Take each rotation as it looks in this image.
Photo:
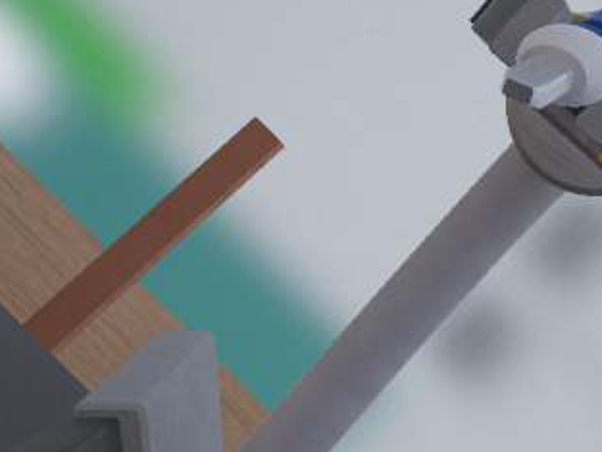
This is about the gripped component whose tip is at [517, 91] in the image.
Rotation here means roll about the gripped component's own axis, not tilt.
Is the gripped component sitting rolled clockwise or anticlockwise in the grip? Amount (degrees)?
Anticlockwise, 20°
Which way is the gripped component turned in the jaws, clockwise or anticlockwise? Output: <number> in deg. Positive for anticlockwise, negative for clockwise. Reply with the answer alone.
20
